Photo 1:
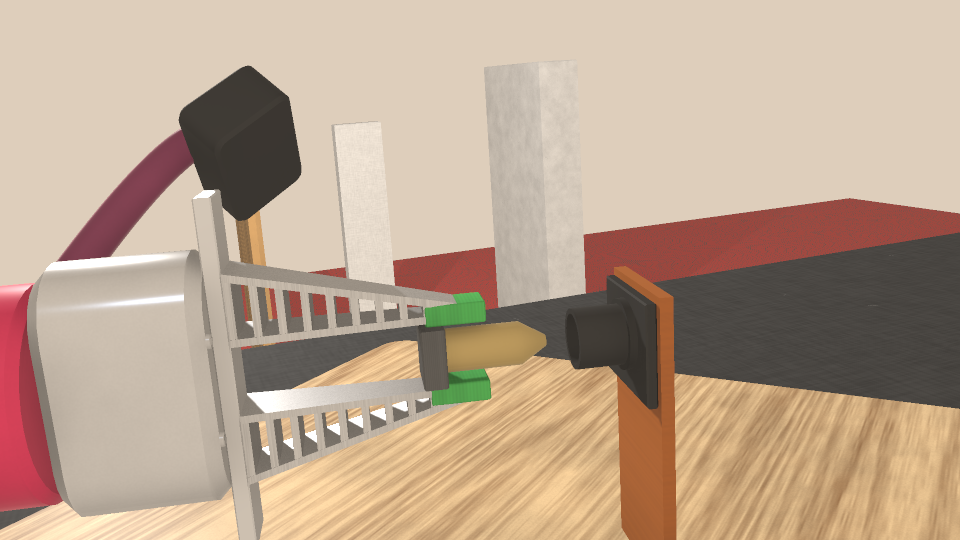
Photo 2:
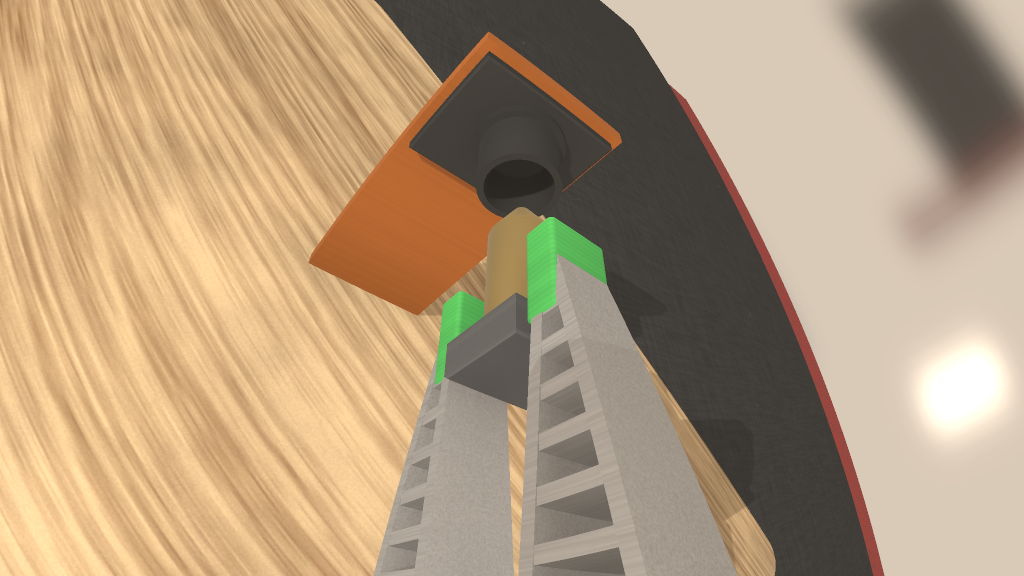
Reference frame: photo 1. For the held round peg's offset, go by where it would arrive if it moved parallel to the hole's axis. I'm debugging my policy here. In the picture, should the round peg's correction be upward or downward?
Downward

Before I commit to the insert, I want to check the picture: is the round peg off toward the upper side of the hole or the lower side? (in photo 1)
It's off toward the upper side in the picture.
